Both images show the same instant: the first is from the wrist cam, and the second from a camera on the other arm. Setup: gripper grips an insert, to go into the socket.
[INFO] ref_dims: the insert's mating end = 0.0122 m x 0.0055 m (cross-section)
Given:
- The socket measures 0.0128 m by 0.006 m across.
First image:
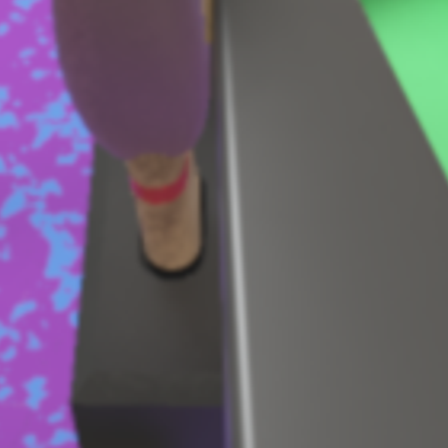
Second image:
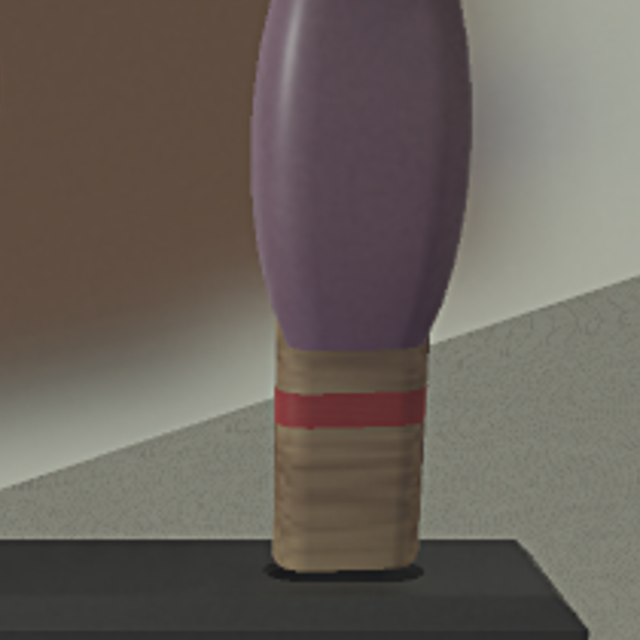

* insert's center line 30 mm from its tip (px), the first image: (136, 34)
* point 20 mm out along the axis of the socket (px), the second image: (353, 328)
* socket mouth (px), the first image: (174, 222)
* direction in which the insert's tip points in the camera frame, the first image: [0.10, 0.70, 0.70]
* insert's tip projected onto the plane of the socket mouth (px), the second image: (344, 570)
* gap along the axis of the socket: 0.1 cm
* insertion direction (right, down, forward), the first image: [0.04, 0.69, 0.72]
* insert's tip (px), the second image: (345, 559)
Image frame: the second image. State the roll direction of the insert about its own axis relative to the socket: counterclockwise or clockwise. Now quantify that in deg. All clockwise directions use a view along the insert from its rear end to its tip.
counterclockwise, 3°
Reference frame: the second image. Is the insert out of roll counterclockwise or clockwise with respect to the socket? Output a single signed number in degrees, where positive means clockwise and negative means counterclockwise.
-3
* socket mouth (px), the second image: (343, 570)
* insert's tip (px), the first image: (173, 218)
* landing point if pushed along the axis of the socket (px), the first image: (173, 223)
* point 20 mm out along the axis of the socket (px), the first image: (164, 109)
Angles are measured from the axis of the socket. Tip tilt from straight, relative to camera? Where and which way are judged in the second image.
4° away from the camera.
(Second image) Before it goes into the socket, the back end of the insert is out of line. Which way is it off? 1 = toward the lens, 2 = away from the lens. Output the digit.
1
